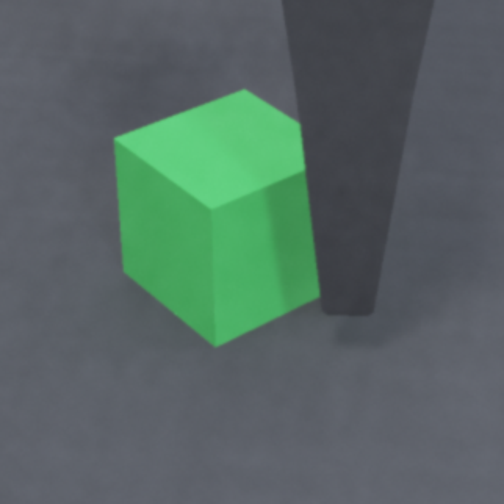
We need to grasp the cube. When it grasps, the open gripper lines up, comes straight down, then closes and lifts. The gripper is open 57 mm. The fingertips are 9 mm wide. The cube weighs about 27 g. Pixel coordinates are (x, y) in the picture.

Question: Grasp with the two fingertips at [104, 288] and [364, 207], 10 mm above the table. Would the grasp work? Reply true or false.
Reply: true
